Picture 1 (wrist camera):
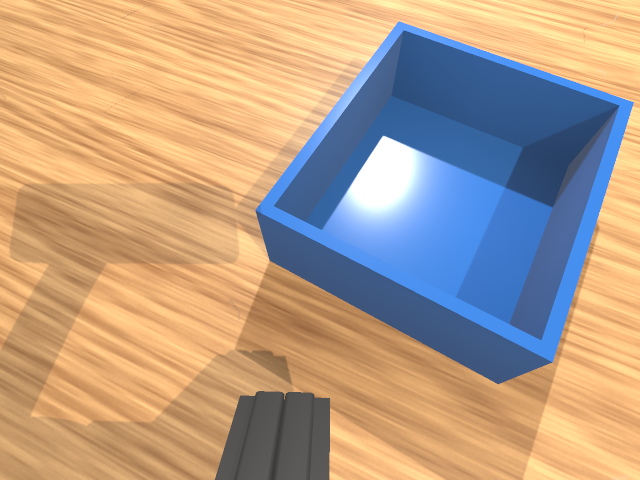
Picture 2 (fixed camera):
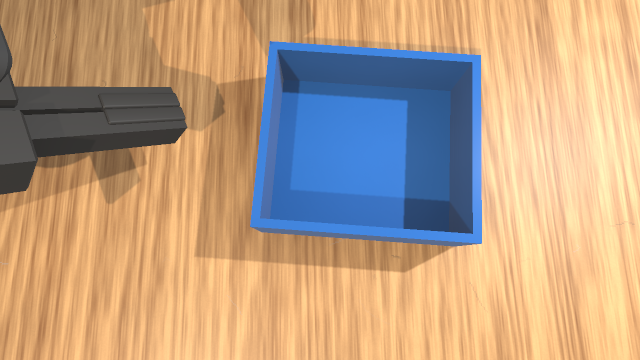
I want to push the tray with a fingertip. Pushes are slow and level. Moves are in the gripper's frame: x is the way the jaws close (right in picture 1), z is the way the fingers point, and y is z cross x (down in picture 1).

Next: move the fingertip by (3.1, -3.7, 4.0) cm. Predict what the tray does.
It slides along with almost no turn.
